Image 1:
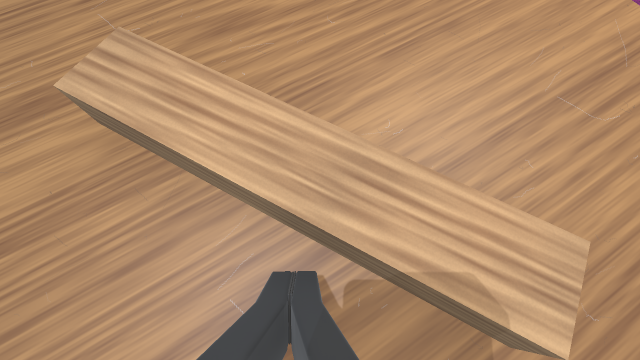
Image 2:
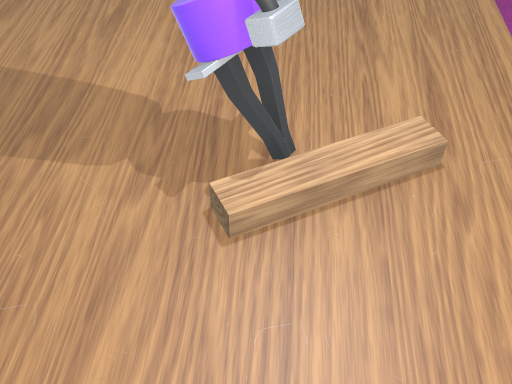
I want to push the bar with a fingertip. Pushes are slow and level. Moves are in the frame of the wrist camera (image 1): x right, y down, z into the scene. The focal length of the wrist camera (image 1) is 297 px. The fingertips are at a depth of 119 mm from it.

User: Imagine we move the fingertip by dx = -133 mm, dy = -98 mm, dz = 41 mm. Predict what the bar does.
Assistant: It slides along with almost no turn.

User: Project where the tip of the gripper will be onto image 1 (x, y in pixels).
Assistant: (53, 81)

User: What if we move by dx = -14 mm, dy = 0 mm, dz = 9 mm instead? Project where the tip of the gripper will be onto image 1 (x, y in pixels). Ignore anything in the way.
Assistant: (264, 284)

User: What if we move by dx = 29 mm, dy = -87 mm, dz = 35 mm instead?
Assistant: (356, 98)
